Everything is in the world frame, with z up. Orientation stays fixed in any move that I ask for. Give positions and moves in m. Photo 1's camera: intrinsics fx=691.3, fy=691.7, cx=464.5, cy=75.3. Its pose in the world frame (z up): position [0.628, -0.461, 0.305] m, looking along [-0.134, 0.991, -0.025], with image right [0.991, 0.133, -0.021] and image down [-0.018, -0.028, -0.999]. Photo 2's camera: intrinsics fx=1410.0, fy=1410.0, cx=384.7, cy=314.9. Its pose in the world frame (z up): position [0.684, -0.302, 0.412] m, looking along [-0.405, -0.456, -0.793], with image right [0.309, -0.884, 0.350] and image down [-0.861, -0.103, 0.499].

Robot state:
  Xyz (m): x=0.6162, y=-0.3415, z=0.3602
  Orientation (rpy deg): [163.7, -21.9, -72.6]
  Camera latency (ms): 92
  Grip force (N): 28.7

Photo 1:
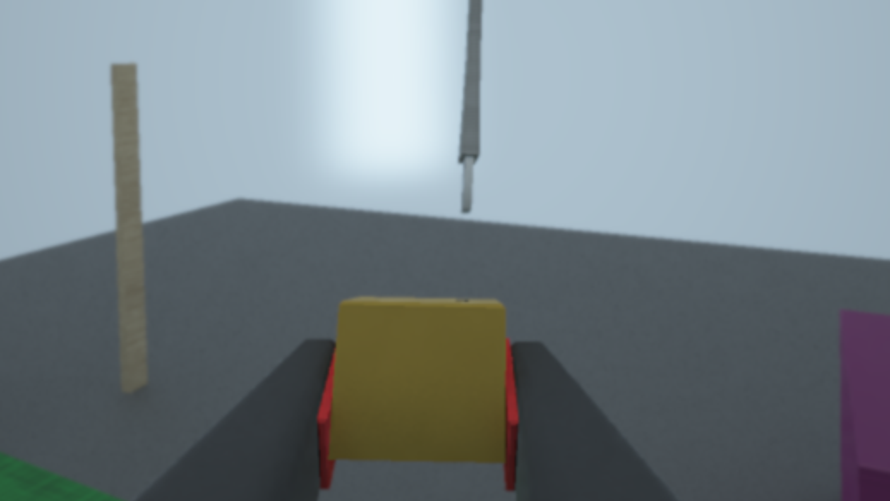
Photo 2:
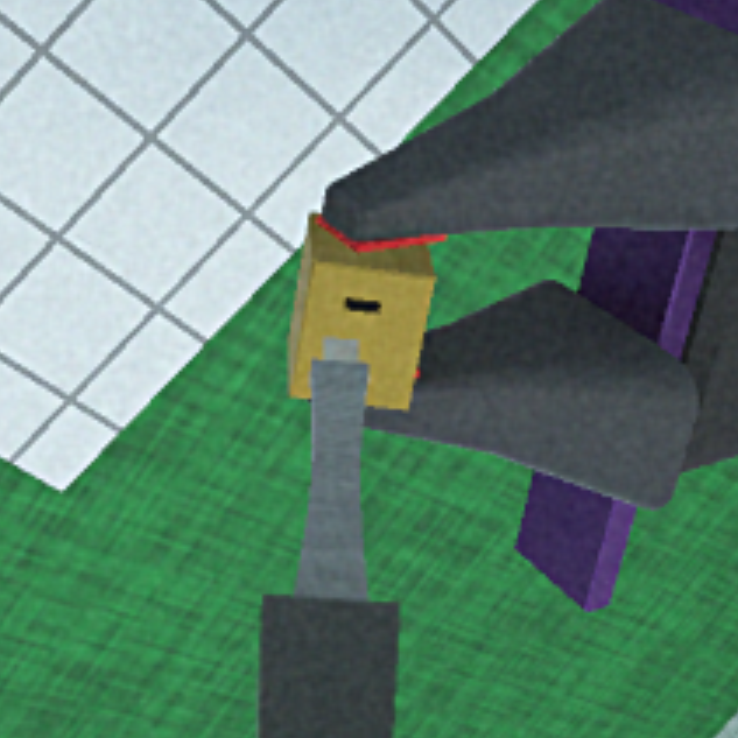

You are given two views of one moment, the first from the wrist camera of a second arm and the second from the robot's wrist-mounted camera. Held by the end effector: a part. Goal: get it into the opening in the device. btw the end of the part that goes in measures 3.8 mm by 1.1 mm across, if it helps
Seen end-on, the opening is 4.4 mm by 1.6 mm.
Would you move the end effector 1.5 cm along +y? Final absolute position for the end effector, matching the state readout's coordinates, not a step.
x=0.6162, y=-0.3265, z=0.3602
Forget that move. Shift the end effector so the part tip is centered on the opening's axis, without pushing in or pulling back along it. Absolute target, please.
x=0.6163, y=-0.3445, z=0.3611
